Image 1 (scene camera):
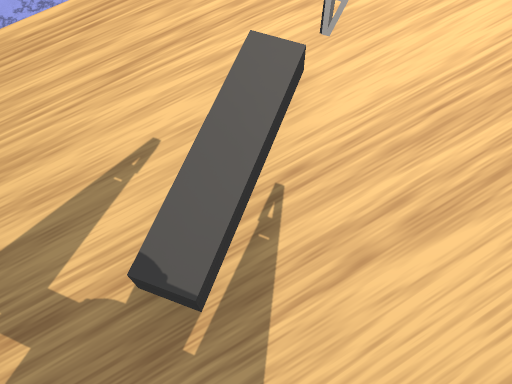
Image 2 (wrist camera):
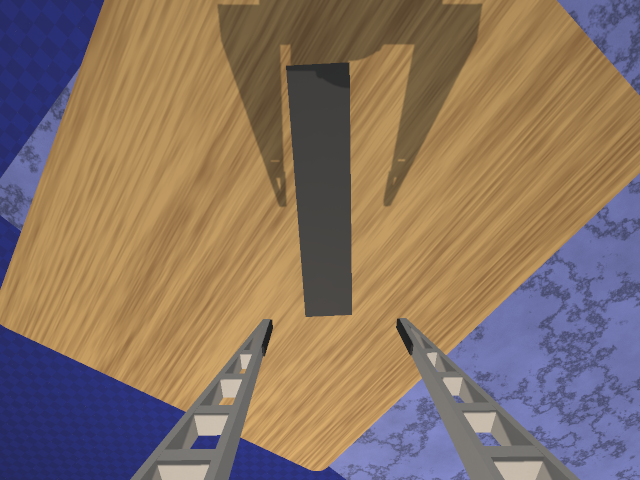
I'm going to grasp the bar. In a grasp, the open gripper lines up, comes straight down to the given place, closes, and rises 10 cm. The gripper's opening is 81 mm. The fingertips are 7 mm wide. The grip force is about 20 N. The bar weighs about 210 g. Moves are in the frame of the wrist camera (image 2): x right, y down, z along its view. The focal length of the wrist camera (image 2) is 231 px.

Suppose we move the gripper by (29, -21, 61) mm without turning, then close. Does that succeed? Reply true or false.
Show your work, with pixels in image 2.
Open fingertips: (317, 276) and (406, 276)
Their height above the table: 16 mm
Way in: a finger hits the bar at (316, 285).
Answer: false

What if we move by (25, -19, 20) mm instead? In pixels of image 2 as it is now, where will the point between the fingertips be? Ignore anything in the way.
(366, 287)

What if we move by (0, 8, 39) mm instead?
(331, 316)

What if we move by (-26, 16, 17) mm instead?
(297, 336)

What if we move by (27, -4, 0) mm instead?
(376, 316)

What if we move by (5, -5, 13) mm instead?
(341, 309)

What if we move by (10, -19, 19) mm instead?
(346, 288)
